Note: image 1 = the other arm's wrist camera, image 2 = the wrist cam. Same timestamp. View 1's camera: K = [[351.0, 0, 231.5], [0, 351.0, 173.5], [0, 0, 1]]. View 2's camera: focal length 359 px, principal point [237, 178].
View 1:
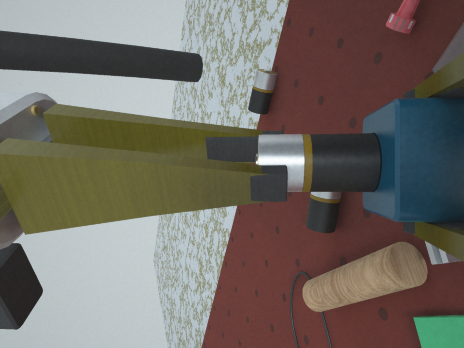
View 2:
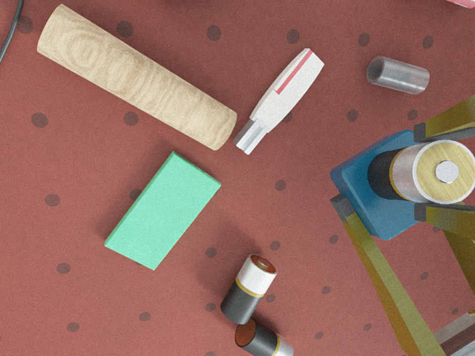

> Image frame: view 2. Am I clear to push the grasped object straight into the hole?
Yes. It's lined up and straight, so guide it straight in.
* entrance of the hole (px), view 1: [372, 162]
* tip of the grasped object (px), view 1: [371, 162]
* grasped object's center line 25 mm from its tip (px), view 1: [314, 163]
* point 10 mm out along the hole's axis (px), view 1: [349, 162]
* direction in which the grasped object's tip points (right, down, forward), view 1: [1.00, 0.00, -0.10]
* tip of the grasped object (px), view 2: [391, 175]
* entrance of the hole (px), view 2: [392, 175]
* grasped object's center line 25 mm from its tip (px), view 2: [414, 173]
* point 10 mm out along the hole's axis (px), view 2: [400, 174]
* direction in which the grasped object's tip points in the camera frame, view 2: [0.00, 0.02, 1.00]
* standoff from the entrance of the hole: 0.2 mm
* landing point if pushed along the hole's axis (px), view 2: [391, 175]
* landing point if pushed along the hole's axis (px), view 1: [372, 162]

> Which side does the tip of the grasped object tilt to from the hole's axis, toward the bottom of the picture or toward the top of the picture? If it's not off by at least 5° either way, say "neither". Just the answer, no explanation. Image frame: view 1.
neither
